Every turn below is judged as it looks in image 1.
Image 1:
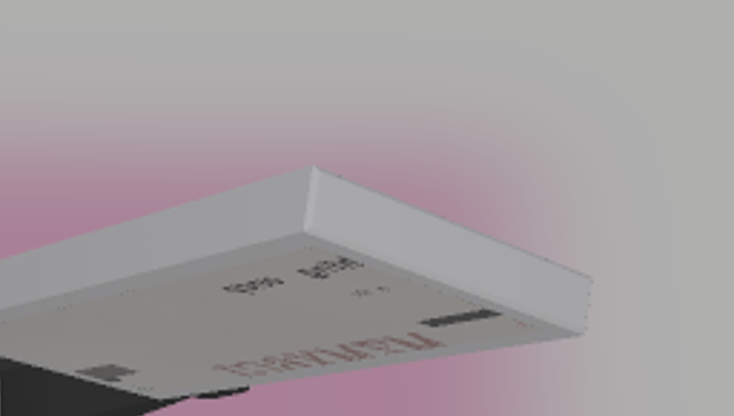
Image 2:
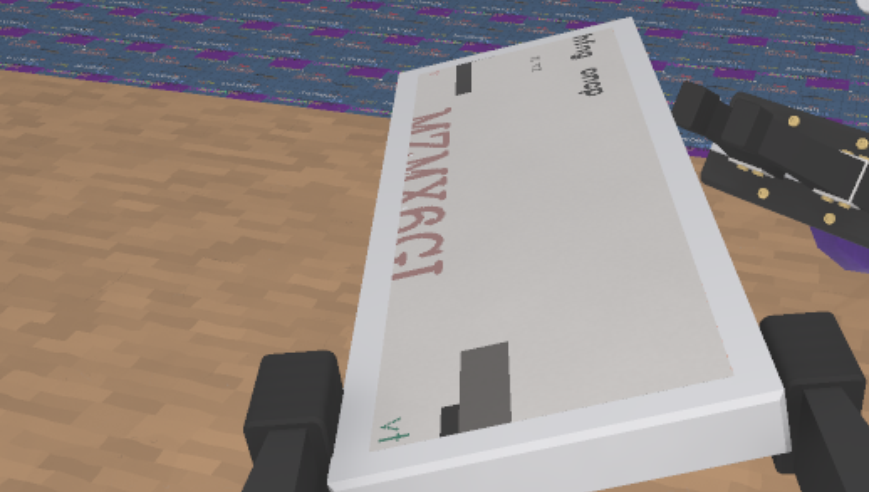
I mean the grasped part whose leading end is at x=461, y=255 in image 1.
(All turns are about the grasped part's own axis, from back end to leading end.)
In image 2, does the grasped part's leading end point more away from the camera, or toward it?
Away
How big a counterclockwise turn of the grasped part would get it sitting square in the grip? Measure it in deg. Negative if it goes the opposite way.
+10
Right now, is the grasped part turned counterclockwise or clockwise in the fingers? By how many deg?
Clockwise, 10 degrees
